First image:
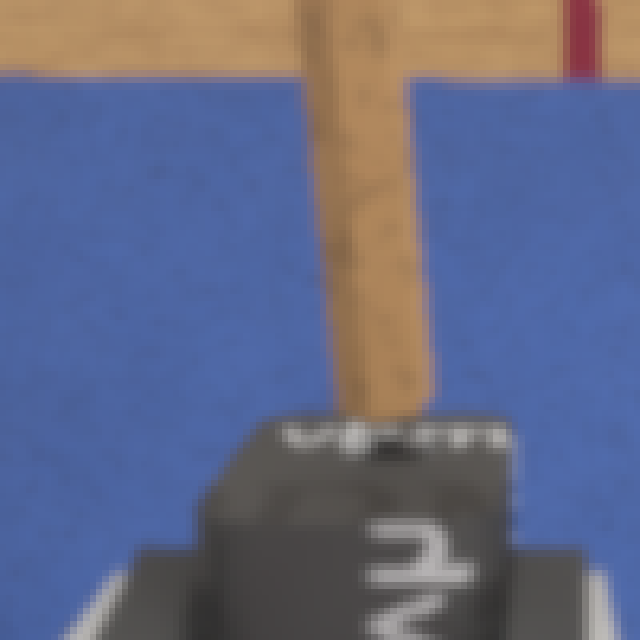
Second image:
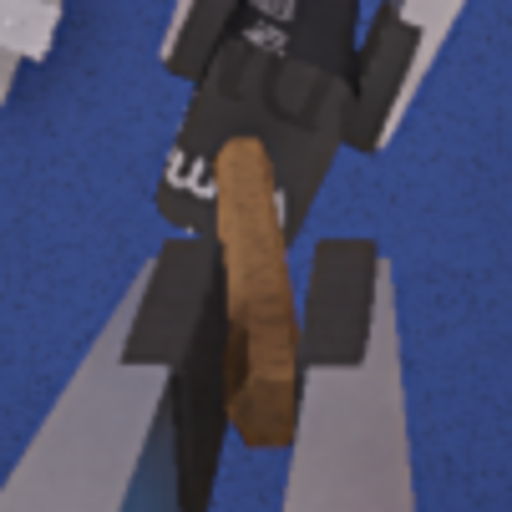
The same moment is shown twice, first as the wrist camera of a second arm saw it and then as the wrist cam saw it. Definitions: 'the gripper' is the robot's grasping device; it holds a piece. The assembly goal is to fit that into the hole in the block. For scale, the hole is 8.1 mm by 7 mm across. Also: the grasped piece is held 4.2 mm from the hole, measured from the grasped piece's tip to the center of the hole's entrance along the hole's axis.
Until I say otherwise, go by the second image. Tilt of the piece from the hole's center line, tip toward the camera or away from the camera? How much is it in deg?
8.6° away
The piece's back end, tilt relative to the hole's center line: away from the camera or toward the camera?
Toward
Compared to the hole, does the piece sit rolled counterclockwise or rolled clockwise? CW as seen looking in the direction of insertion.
Counterclockwise
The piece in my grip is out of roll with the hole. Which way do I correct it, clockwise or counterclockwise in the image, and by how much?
Clockwise, by 18.6°.
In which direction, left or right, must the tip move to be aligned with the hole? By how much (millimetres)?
0.6 mm left
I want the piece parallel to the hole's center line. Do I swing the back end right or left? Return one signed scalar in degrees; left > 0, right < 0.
5.6
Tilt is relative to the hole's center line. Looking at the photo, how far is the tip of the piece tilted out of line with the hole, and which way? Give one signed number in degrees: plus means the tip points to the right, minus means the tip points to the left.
-5.6°
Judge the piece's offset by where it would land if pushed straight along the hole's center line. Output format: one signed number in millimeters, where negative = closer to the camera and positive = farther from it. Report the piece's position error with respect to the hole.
-3.5
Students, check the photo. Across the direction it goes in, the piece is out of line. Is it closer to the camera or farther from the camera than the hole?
Closer
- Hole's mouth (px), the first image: [391, 447]
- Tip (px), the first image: [386, 406]
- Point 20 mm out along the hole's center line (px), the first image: [390, 197]
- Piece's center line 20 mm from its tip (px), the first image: [361, 156]
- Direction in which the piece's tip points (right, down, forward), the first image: [0.07, 0.98, 0.20]
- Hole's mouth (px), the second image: [236, 170]
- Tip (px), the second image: [242, 161]
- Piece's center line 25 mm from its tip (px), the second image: [249, 221]
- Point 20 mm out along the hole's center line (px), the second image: [220, 234]
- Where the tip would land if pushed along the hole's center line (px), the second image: [245, 149]
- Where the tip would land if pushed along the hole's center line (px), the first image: [386, 459]
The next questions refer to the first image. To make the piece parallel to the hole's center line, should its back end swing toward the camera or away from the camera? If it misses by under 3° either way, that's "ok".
Away
